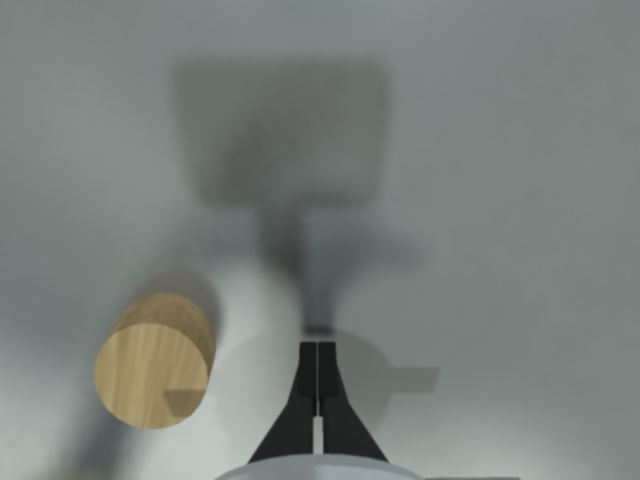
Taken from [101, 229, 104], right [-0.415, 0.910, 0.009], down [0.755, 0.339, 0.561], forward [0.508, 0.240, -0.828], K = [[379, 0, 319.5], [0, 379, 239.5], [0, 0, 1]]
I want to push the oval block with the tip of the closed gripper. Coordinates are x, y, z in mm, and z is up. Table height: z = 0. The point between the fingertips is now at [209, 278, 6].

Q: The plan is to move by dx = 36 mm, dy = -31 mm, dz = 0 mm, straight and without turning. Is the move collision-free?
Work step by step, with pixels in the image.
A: Path of the gripper's tip: [317, 352] to [213, 384]
Height above the table: 6 mm to 6 mm
After 39 mm, a finger hits the oval block at [205, 389].
Answer: No.

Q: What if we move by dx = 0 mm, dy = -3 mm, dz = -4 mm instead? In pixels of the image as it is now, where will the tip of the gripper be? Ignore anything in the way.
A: [310, 341]

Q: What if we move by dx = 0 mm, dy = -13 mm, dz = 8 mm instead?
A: [284, 360]
